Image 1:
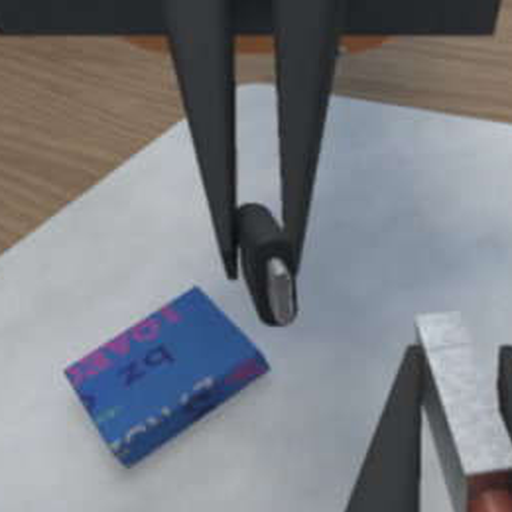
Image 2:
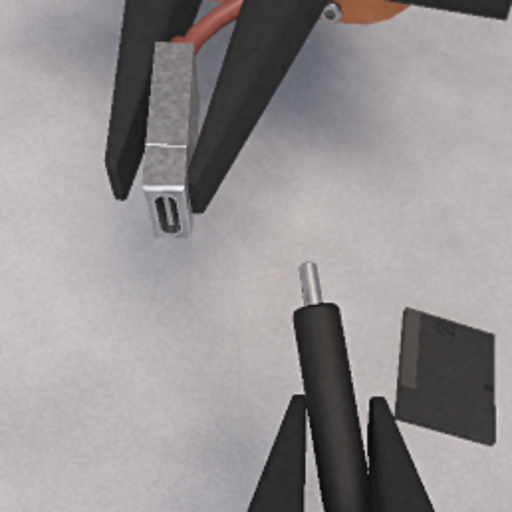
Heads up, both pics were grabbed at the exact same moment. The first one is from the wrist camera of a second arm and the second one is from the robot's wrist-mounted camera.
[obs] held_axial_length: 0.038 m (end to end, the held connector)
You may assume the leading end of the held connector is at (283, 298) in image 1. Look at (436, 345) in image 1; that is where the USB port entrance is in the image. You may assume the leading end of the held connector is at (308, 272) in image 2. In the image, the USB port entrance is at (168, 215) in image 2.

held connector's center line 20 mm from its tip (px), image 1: (265, 261)
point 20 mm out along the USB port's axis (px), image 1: (411, 272)
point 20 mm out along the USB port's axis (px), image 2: (159, 331)
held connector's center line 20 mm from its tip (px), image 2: (331, 410)
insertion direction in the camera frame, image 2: [-0.03, -0.90, 0.43]
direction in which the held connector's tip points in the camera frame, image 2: [-0.16, -0.97, 0.20]
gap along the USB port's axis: 12.1 mm
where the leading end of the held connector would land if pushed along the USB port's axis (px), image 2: (306, 204)
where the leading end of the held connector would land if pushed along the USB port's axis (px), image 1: (287, 347)
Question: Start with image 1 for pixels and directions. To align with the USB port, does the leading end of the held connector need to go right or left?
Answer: right
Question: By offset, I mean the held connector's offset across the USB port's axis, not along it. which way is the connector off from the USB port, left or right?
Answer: left
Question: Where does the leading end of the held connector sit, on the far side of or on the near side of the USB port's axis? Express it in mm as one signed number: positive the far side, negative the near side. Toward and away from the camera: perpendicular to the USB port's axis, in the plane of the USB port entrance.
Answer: -5.1
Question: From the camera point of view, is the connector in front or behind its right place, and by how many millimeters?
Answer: In front, 5.1 mm
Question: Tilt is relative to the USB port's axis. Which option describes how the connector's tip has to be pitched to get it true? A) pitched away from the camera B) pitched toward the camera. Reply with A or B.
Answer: A
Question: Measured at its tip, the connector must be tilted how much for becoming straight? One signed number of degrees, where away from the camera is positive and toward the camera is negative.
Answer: +13°
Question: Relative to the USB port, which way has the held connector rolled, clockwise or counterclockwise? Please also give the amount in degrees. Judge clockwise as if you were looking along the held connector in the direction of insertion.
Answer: 5° counterclockwise
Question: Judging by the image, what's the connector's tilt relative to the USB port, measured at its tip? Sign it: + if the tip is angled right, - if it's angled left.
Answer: 10°
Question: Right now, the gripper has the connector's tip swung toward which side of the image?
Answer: Right
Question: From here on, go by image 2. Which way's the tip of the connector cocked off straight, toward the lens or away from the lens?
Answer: Toward
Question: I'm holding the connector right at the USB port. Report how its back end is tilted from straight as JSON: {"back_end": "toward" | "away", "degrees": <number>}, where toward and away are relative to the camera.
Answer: {"back_end": "away", "degrees": 13}
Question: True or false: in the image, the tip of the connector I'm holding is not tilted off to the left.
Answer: False
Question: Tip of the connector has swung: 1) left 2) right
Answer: 1
